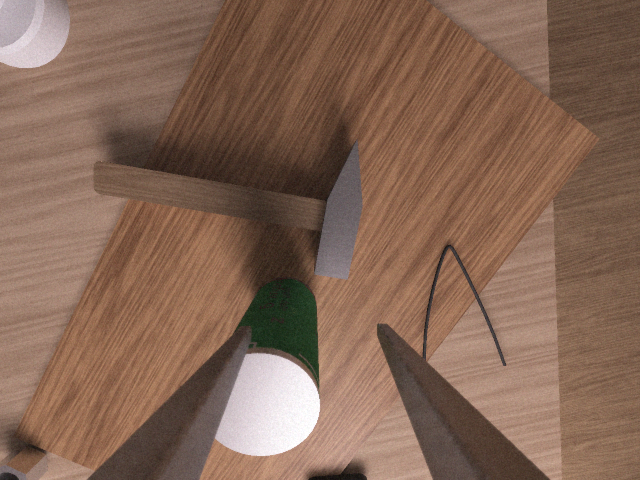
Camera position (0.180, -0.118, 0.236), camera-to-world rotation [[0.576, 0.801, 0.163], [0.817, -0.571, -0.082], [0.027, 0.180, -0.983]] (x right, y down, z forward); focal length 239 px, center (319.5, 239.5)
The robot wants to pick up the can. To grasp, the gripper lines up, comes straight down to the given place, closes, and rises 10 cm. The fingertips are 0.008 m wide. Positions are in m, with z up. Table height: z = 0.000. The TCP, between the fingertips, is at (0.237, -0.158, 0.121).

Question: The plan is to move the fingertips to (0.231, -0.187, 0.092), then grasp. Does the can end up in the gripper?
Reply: No

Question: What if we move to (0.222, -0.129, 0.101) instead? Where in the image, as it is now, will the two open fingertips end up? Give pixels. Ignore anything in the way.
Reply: (282, 267) and (394, 265)

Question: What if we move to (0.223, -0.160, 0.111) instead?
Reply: (237, 305) and (355, 303)
